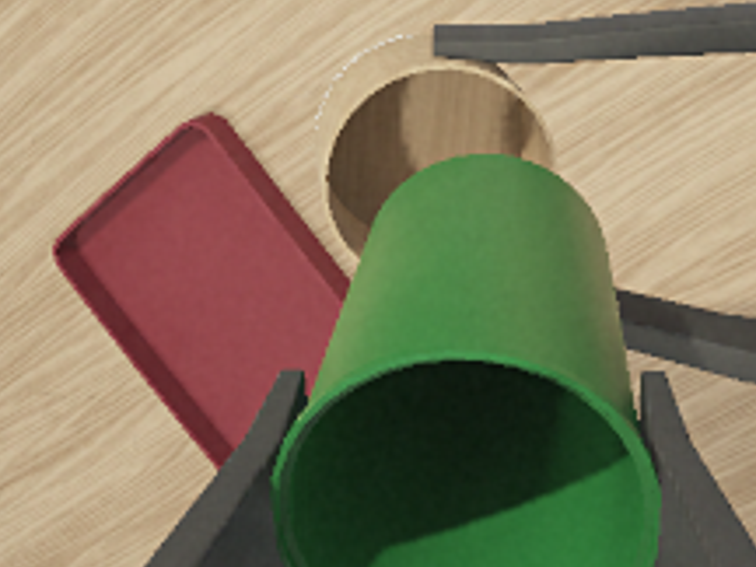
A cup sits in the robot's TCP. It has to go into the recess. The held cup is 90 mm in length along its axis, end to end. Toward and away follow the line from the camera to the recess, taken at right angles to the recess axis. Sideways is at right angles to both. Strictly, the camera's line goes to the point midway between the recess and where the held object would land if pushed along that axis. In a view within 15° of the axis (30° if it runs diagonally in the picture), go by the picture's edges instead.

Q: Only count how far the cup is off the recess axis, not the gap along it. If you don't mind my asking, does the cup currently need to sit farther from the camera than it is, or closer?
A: closer

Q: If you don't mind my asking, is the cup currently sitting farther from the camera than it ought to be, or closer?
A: farther

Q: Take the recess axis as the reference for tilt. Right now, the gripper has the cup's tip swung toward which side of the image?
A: Right

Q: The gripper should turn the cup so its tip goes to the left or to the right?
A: So the tip goes to the left.

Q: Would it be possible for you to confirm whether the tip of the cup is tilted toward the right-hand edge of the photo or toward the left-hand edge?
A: It is tilted toward the right-hand edge.
